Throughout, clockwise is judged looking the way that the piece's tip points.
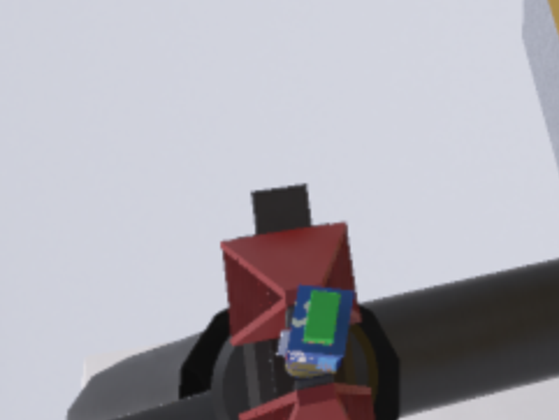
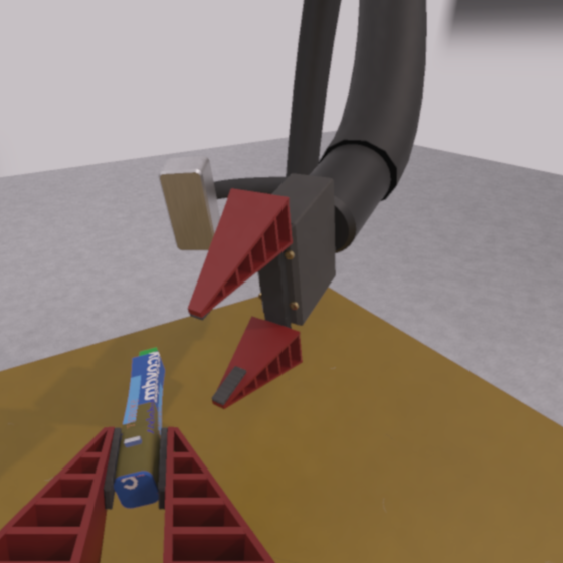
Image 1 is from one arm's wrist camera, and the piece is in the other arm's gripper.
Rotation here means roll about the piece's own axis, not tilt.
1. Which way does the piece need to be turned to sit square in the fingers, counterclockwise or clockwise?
clockwise
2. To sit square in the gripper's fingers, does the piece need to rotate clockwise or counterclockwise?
clockwise
